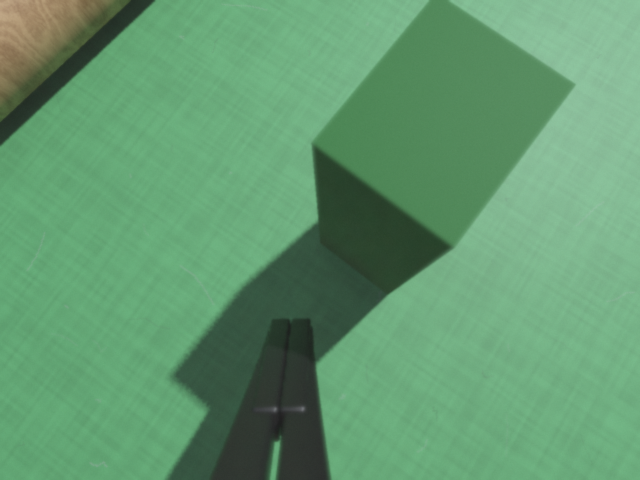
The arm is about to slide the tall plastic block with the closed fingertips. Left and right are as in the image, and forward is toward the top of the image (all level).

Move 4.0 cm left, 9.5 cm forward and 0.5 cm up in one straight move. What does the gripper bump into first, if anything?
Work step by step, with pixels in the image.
Path of the gripper's tip: [291, 331] to [162, 10]
Height above the table: 2.9 cm to 3.4 cm
Nothing is in the way.
Answer: Nothing
